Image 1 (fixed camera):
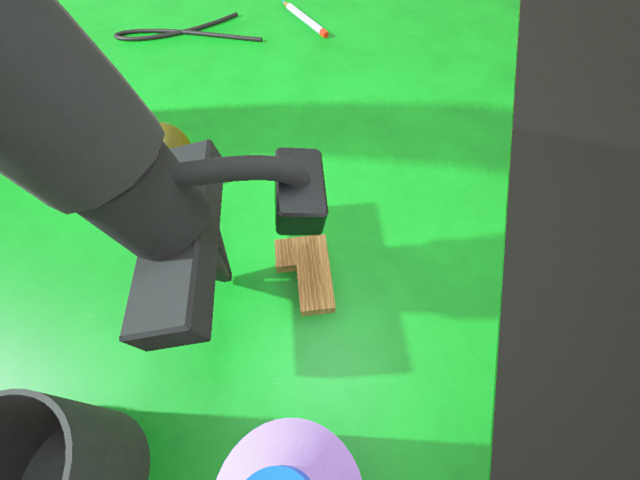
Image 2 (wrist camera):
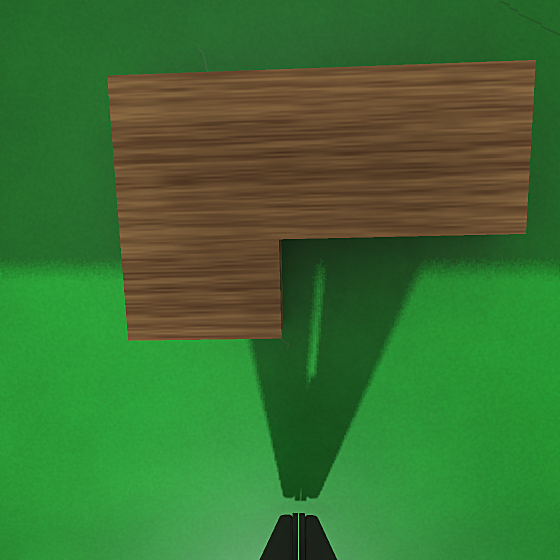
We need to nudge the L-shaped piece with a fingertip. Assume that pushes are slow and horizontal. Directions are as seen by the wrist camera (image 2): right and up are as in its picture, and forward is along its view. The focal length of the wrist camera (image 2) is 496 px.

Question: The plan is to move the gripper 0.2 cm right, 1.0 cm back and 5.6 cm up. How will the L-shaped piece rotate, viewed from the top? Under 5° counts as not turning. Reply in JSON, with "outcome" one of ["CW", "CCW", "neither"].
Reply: {"outcome": "neither"}
